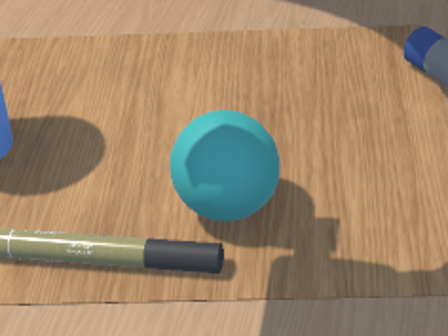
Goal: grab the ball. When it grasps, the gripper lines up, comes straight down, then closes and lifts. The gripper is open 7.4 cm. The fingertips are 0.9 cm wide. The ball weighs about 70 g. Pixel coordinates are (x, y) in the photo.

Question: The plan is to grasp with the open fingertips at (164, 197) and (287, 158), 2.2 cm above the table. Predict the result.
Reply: It's held firmly, and lifts cleanly.
